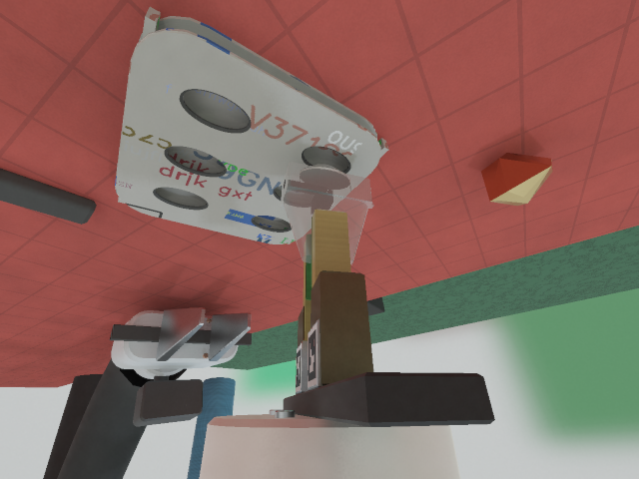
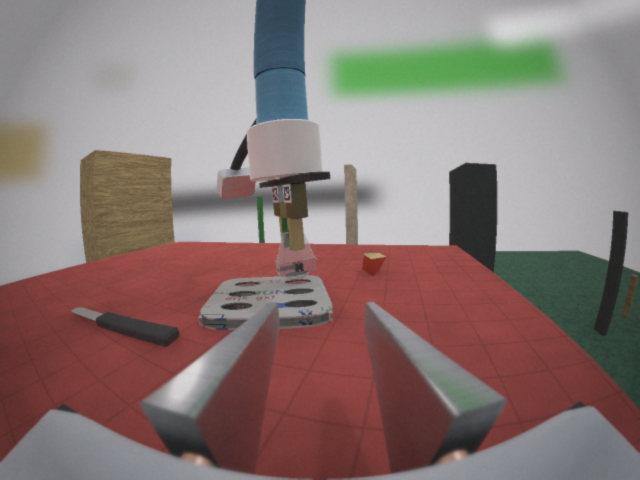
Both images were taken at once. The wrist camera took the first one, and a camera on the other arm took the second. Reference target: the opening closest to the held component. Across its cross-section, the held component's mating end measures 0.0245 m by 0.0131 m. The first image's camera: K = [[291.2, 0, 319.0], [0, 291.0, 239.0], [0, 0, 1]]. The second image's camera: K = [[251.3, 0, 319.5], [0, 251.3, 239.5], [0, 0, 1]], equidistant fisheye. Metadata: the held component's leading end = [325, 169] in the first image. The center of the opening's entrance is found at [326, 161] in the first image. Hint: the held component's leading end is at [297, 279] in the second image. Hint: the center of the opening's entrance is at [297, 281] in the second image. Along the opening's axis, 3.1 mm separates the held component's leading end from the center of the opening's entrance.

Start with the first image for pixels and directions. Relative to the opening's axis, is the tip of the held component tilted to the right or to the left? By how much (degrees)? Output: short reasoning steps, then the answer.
Tip at [325, 169]
20 mm back along its center line: [326, 203]
If it were straight, that would be at [329, 202]
The difference has a component of 3.6 px to the left
At about 2.27 px/mm, that's 3.6 / 2.27 = 1.6 mm
Its tail end leans asin(1.6 / 20) = 5° that way, so its tip points to the right
So: 5° right
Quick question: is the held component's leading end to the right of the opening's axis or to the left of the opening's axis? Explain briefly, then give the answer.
Tip at [325, 169], opening at [326, 161]
Gap along the axis ≈ 3.1 mm
Pushed straight in, it lands at [324, 164]
Its miss has a component of 2.7 px to the left
Scale that way ≈ 2.09 px/mm
Offset = 2.7 / 2.09 = 1.3 mm
So: Left
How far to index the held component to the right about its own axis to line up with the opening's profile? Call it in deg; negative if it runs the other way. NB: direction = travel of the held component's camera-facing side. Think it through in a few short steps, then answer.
Across its tip, its midline runs from [313, 166] to [336, 171]
Matched to the opening, that would run from [314, 164] to [335, 173]
So it's rolled about 16° to the left
So: 16
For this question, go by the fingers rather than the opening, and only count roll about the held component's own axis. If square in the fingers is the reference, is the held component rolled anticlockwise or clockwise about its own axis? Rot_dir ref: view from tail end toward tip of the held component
Clockwise
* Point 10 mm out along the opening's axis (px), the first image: [329, 177]
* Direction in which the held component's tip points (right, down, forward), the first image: [-0.01, -0.87, 0.50]
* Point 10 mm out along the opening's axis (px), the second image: [297, 272]
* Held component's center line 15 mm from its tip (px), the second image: [296, 265]
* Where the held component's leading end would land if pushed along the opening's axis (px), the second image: [297, 282]
